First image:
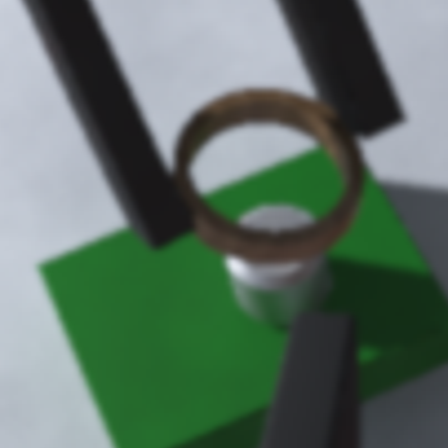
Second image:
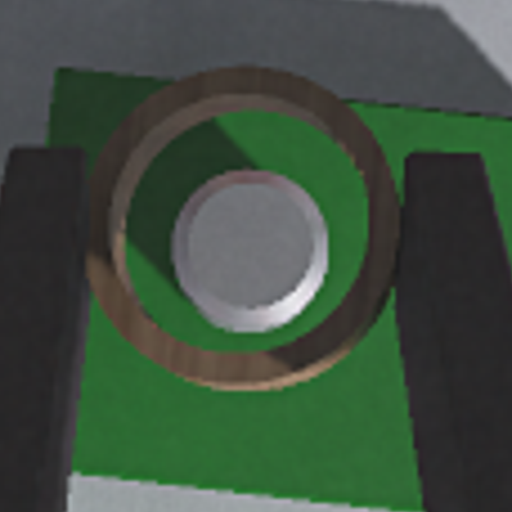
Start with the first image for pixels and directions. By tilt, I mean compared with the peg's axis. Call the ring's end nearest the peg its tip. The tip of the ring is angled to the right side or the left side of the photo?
It is angled to the left side.
